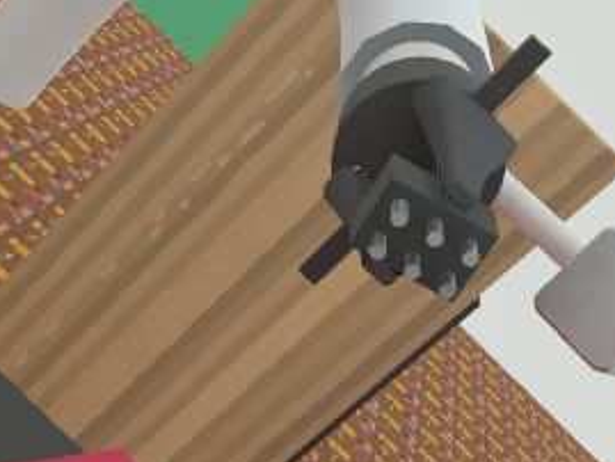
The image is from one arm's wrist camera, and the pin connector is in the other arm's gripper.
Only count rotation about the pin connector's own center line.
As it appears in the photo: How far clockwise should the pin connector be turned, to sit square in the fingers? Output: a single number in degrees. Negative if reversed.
12
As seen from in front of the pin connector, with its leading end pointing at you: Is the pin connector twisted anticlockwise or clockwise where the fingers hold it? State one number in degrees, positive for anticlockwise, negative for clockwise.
12
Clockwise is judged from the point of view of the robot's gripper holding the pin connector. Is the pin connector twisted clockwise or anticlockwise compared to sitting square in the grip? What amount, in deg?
12 degrees clockwise
